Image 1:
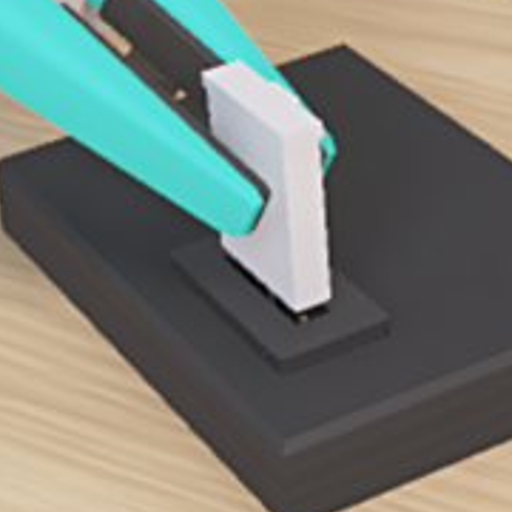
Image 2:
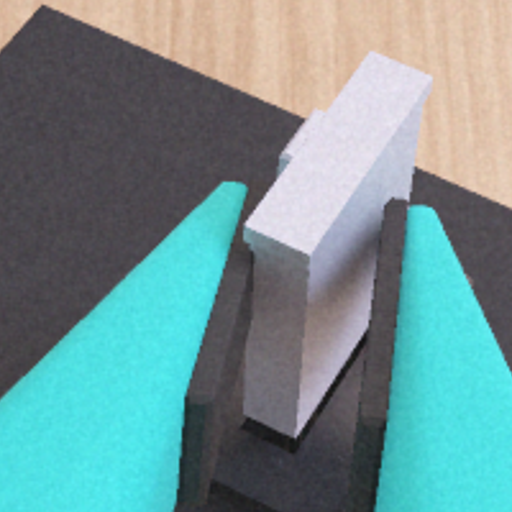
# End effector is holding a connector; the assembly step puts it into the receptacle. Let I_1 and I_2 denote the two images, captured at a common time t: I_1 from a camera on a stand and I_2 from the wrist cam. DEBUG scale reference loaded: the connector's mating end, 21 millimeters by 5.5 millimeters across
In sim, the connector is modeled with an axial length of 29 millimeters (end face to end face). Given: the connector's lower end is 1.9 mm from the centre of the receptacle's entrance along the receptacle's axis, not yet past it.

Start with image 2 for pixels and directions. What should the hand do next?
It's lined up and straight, so guide it straight in.
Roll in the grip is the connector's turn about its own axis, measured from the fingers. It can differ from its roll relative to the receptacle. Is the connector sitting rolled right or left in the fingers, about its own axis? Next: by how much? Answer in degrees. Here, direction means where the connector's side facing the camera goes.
Left, 21°
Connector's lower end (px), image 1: (275, 273)
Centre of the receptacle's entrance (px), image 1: (275, 283)
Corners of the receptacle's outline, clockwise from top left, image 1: (221, 257), (256, 244), (332, 311), (296, 325)
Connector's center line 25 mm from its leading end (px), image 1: (262, 120)
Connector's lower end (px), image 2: (322, 348)
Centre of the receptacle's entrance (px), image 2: (320, 360)
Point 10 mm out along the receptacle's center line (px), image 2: (326, 298)
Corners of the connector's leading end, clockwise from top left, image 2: (346, 261), (396, 283), (295, 440), (243, 415)
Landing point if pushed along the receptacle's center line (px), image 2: (320, 359)
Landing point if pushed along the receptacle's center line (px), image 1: (276, 284)
